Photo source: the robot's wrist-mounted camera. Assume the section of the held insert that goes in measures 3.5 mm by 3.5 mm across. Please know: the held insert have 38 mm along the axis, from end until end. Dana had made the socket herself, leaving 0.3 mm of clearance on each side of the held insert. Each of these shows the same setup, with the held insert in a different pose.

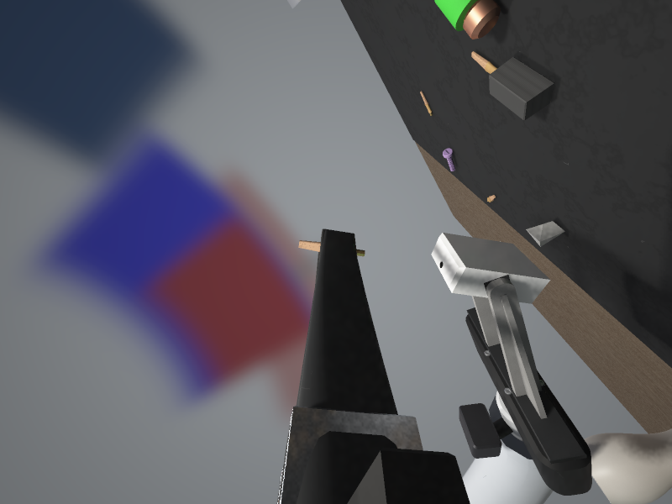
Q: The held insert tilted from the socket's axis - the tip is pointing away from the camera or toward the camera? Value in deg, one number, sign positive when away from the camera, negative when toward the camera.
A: 0

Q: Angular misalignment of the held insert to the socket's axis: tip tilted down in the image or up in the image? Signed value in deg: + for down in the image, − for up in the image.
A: 0
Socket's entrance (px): (441, 264)

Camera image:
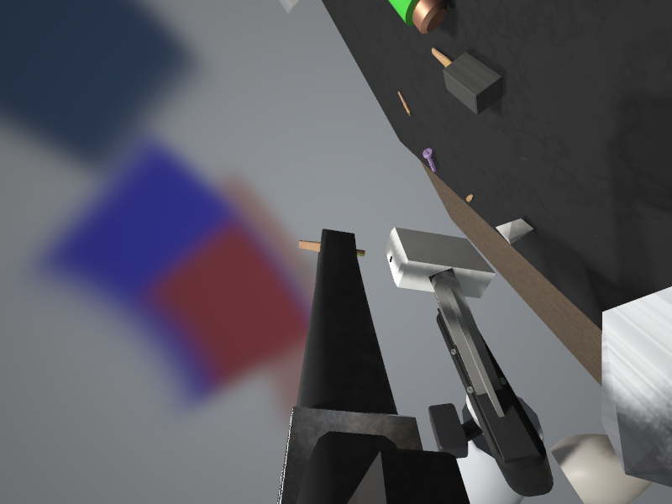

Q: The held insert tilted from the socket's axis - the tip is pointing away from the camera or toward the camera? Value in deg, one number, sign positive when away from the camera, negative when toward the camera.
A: 0

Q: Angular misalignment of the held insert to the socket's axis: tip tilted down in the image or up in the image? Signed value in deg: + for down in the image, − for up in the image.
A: 0
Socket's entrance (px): (390, 259)

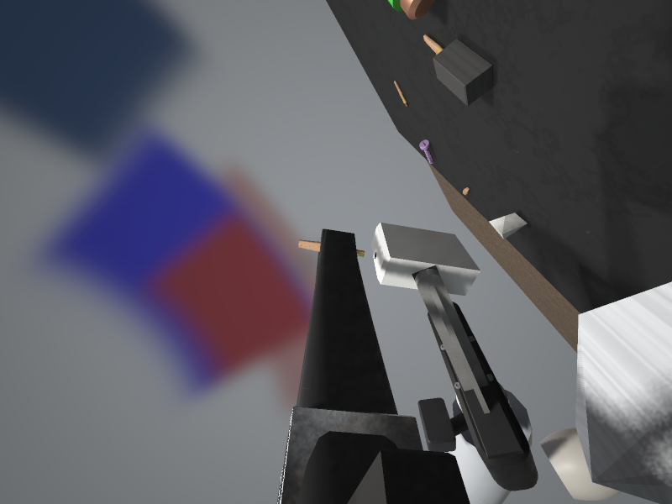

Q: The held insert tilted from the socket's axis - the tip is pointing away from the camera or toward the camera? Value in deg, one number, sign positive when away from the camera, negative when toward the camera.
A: -1

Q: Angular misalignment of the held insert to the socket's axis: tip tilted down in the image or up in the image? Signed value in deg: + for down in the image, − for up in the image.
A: +1
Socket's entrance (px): (375, 255)

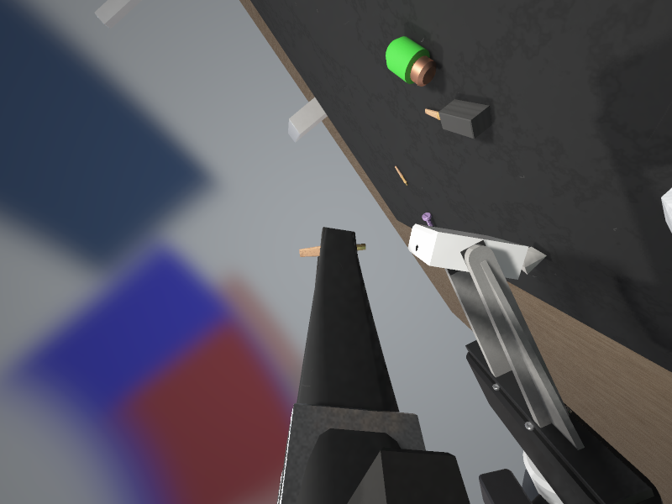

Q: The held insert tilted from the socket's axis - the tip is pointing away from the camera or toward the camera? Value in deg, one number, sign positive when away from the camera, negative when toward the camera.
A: -1

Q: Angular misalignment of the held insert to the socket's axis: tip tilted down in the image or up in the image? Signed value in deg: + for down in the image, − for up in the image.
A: -15
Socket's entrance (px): (416, 247)
